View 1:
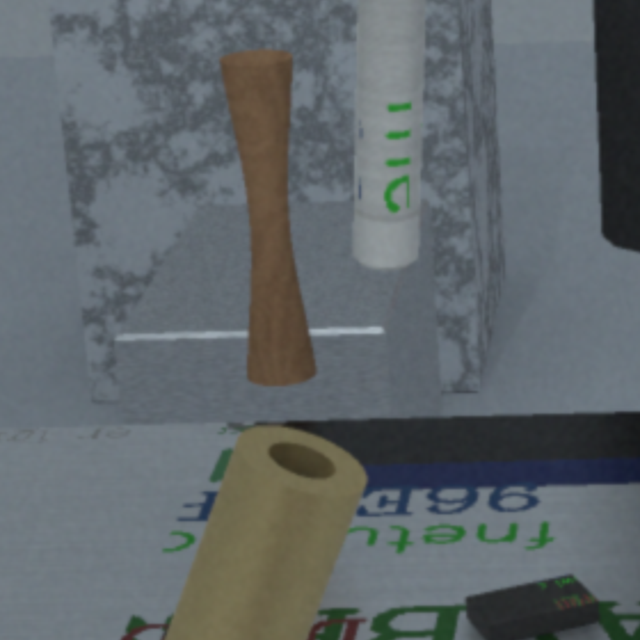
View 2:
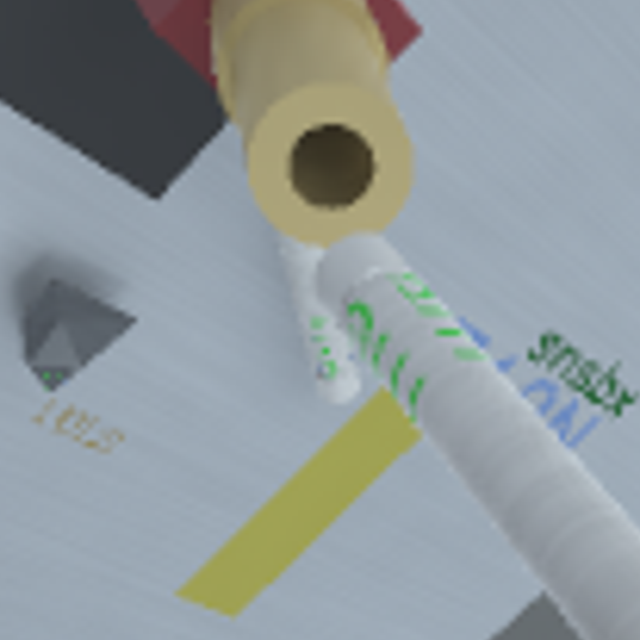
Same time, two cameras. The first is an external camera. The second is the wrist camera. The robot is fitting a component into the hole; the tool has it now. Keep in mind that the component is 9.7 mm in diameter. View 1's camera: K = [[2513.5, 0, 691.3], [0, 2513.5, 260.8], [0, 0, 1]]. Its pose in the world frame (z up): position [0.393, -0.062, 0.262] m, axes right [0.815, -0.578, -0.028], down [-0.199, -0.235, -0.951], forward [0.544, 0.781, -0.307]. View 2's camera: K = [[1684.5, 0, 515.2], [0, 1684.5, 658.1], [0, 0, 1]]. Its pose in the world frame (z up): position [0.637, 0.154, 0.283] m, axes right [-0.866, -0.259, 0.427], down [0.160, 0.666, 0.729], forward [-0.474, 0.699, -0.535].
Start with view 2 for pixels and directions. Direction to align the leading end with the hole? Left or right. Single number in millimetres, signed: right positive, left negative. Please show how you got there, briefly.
Leading end at (352,270), hole at (331,167)
Gap along the axis ≈ 35.2 mm
Pushed straight in, it lands at (321,163)
Its miss has a component of 8.6 px left
Scale that way ≈ 8.04 px/mm
Offset = 8.6 / 8.04 = 1.1 mm
Answer: 1.1

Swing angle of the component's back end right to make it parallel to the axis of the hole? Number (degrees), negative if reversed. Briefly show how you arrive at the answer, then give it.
Leading end at (352,270)
50 mm back along its center line: (572,536)
If it were straight, that would be at (416,495)
The difference has a component of 141.6 px right
At about 11.64 px/mm, that's 141.6 / 11.64 = 12.2 mm
Its back end leans asin(12.2 / 50) = 14° that way, so its leading end points left
Answer: -14

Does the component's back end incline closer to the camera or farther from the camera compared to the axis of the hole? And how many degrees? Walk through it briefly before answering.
Leading end at (352,270)
50 mm back along its center line: (572,536)
If it were straight, that would be at (416,495)
The difference has a component of 98.4 px farther from the camera
At about 9.97 px/mm, that's 98.4 / 9.97 = 9.9 mm
Its back end leans asin(9.9 / 50) = 11° that way, so its leading end points closer to the camera
Answer: farther, 11°

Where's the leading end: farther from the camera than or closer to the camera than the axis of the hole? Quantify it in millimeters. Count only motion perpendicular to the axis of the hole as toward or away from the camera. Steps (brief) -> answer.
View 2: leading end at (352,270), hole at (331,167)
View 1: leading end at (385,259), hole at (302,460)
Let g be the gap along the axis, d the offset away from view 2's camera, and s the offset to the right in view 2
s ≈ -1.1 mm
In view 2 it looks 10.7 mm out along the axis: 0.33 g + 0.95 d + 0.01 s = 10.7
In view 1 it looks 32.2 mm out along the axis: 0.91 g + 0.22 d - 0.36 s = 32.2
Solving: g = 35.2 mm, d = -0.9 mm
Answer: closer, 0.9 mm
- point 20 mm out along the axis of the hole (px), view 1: (344,346)
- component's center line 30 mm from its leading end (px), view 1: (390,71)
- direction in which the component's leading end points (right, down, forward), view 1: [-0.07, 0.91, 0.42]
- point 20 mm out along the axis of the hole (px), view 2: (348,224)
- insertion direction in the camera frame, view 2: [-0.19, -0.56, 0.81]
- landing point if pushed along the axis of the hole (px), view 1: (310,461)

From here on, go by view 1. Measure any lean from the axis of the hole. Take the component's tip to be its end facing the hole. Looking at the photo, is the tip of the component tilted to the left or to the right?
To the right.

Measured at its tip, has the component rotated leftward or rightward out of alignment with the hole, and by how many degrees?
Rightward, 17°
